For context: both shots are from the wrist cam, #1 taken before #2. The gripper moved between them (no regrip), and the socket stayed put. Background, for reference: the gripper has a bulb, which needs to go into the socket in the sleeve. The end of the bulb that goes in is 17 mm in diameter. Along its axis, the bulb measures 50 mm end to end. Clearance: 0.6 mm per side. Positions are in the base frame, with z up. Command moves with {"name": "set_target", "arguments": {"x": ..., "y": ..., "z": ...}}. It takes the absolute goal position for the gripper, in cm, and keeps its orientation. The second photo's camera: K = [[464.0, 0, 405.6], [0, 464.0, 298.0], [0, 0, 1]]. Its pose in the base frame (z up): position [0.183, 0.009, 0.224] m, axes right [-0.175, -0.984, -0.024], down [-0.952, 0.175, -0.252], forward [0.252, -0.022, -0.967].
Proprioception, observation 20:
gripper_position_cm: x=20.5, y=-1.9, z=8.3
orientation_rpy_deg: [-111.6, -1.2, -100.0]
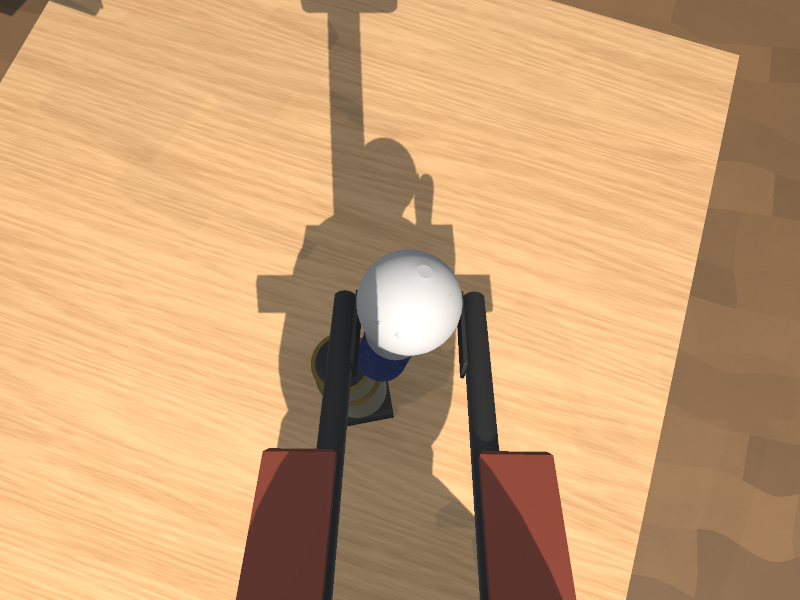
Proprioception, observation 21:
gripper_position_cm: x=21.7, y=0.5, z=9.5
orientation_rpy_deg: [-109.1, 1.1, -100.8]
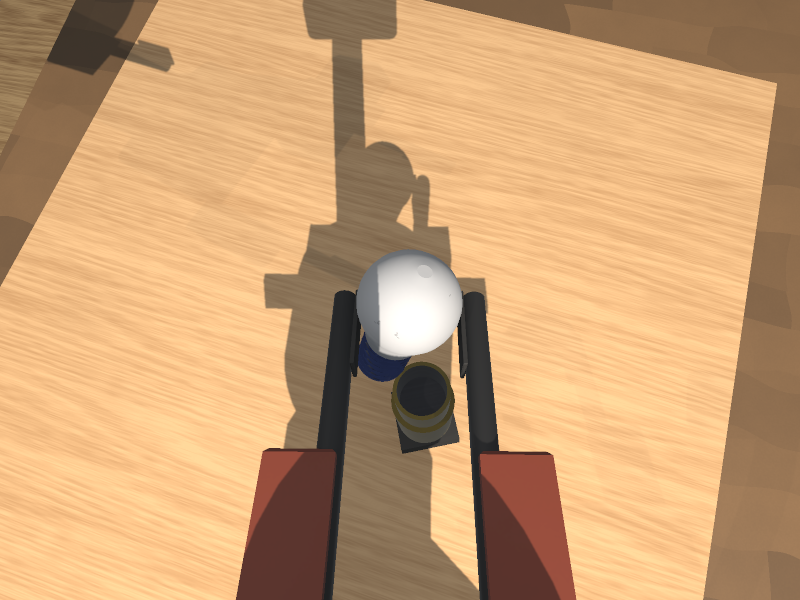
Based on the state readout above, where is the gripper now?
x=21.7, y=0.5, z=9.5
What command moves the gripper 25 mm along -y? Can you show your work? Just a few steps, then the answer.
Now at x=21.7, y=0.5, z=9.5
Move by x=0.0, y=-2.5, z=0.0
x: 21.7 + 0.0 = 21.7
y: 0.5 - 2.5 = -2.0
z: 9.5 + 0.0 = 9.5
Answer: {"name": "set_target", "arguments": {"x": 21.7, "y": -2.0, "z": 9.5}}
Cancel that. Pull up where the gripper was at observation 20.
x=20.5, y=-1.9, z=8.3
